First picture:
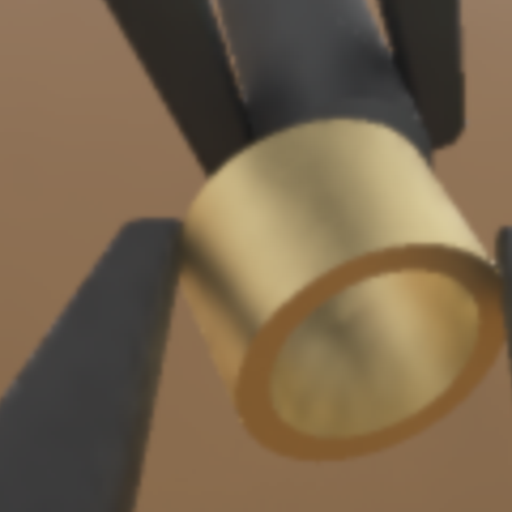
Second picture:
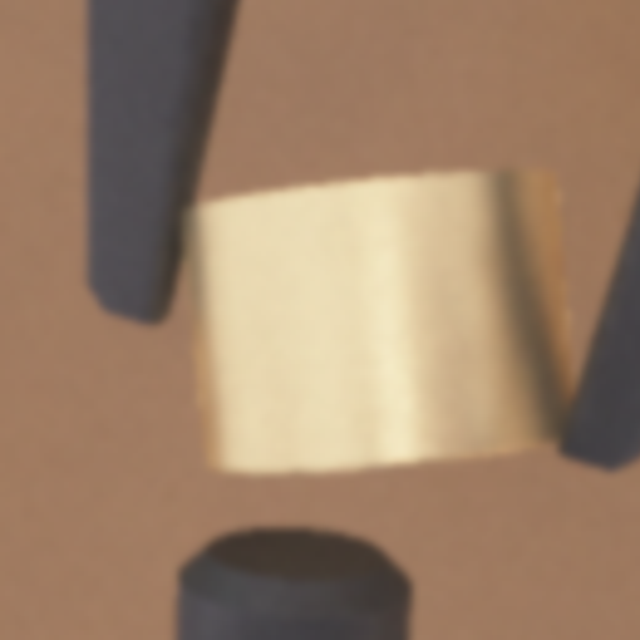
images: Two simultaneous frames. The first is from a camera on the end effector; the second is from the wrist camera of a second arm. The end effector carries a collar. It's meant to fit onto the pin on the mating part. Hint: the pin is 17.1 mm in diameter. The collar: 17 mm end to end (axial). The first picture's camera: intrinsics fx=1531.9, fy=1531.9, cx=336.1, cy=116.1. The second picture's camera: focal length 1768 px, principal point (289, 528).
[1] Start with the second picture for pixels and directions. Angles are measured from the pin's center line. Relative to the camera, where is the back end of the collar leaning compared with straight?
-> Away from the camera
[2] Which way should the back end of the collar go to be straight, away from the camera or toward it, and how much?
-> Toward the camera, 9.2 degrees.
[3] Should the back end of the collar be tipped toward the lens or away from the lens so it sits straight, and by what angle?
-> Toward the lens, 9.2°
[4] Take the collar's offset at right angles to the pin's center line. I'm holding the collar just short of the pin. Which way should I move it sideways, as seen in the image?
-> Left.
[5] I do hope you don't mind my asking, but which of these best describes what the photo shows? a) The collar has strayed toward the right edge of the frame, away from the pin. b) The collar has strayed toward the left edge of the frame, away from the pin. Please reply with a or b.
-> a
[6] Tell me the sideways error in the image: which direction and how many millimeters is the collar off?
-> Right, 6.1 mm
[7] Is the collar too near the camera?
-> Yes
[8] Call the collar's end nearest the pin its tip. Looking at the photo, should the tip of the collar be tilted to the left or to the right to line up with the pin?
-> To the left.
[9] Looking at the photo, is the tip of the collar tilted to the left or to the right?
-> To the right.
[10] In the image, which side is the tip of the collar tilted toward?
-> Right
